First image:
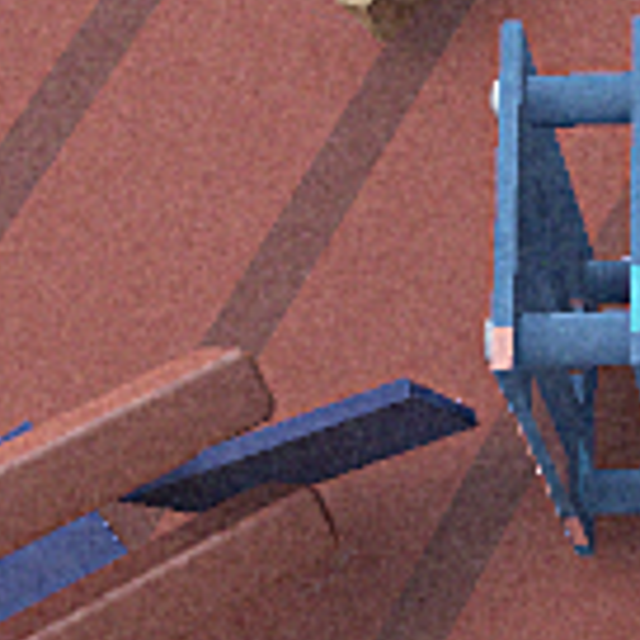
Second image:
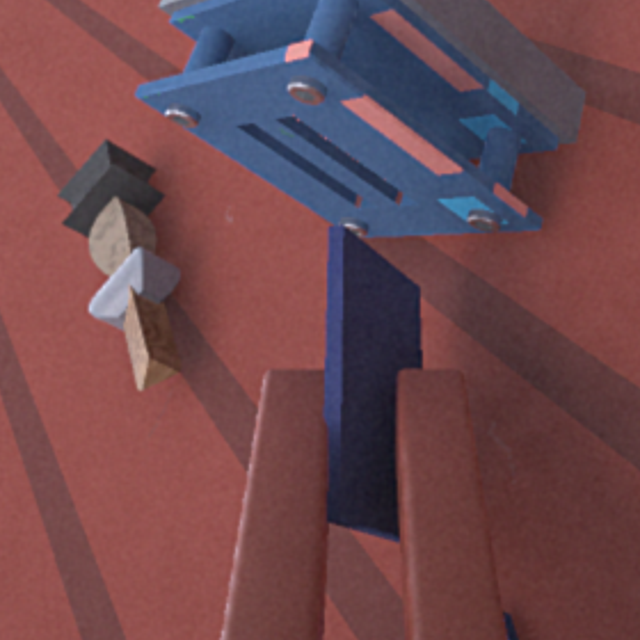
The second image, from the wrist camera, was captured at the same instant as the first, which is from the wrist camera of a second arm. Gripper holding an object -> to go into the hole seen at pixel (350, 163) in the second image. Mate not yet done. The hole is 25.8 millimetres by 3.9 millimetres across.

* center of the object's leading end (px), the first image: [445, 402]
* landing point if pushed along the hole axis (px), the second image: [399, 180]
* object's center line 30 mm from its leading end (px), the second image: [379, 514]
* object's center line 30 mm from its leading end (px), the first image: [185, 496]
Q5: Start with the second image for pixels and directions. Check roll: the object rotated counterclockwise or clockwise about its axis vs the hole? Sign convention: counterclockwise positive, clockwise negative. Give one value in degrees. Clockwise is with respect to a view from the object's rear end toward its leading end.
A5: -17.5
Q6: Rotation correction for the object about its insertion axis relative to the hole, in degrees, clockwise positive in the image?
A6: -17.5
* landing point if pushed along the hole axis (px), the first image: [550, 397]
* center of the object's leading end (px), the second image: [377, 257]
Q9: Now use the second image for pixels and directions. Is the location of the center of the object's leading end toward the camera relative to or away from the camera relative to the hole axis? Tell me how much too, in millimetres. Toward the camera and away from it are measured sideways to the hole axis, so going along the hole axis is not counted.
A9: away, 0.3 mm
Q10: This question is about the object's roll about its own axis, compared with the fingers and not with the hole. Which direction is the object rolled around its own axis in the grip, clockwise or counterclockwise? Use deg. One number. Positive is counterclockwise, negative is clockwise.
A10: 25.5
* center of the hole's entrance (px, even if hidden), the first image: [541, 335]
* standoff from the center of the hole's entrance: 11.3 mm
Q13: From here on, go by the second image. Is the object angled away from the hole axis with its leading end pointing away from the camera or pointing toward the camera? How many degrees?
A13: away, 5.5°
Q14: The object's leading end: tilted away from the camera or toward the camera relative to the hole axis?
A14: away
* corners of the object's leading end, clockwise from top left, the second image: [328, 226], [343, 223], [419, 285], [406, 287]
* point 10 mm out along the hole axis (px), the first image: [446, 339]
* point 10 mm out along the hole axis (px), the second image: [328, 231]
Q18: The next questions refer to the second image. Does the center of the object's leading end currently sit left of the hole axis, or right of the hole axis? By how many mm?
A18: right, 7.2 mm
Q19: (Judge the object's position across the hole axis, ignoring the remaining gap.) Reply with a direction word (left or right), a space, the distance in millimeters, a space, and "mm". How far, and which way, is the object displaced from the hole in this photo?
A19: right 7.2 mm
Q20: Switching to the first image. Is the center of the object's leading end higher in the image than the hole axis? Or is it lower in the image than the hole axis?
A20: lower
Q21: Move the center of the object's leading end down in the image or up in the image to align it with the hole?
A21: up
